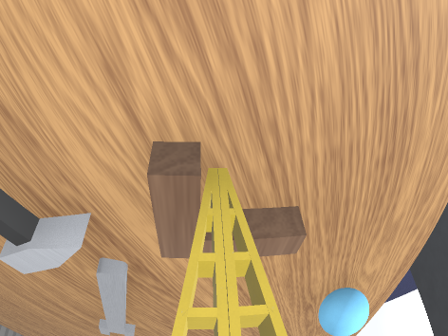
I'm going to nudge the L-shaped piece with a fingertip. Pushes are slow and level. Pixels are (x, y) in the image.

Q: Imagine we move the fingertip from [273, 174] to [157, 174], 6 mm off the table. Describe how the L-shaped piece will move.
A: It slides, and turns counterclockwise by about 25° (seen from above).
